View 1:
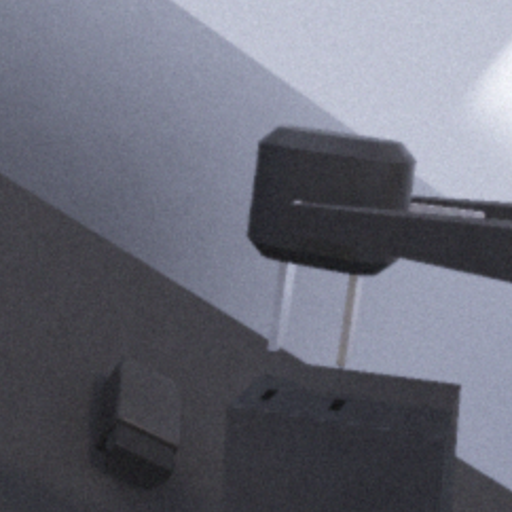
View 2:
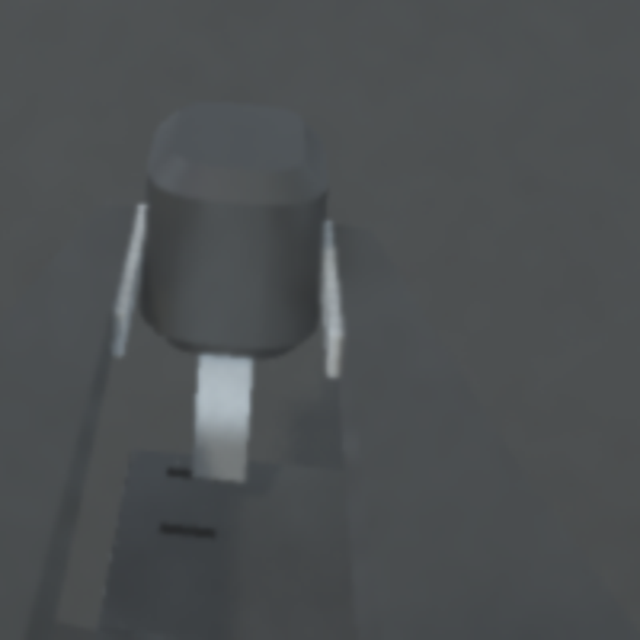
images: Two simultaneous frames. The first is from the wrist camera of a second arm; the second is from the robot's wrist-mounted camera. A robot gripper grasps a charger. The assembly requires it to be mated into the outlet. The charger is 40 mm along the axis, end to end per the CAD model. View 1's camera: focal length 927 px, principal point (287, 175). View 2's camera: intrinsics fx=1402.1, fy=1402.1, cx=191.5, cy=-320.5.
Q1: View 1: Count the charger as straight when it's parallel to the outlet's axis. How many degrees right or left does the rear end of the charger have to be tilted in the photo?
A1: 4.3° left.

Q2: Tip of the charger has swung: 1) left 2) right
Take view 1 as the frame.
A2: 1

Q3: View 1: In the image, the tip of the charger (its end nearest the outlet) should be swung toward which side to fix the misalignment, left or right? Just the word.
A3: right

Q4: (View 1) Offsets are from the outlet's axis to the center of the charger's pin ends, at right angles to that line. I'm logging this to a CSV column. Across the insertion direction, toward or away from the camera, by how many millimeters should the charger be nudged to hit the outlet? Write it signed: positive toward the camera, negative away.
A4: 3.2

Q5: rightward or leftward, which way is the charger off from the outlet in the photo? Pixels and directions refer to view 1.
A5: rightward

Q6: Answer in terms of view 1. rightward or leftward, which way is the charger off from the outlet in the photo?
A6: rightward

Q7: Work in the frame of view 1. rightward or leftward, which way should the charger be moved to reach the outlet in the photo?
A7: leftward
